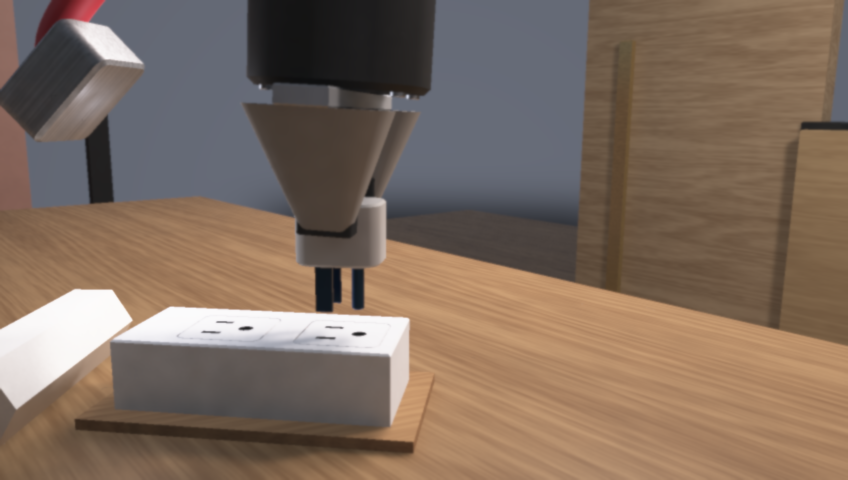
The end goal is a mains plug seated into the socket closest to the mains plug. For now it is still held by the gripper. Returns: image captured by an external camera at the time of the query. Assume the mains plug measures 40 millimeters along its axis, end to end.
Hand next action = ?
It's lined up and straight, so guide it straight in.
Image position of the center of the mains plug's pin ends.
(342, 307)
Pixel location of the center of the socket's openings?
(343, 333)
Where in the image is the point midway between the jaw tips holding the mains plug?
(339, 226)
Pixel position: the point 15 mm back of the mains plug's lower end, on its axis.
(342, 268)
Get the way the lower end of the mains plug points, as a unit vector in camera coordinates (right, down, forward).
[-0.01, 0.98, 0.18]
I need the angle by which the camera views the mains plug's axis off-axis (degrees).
74°
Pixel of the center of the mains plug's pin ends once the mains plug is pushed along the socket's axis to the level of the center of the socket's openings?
(342, 333)
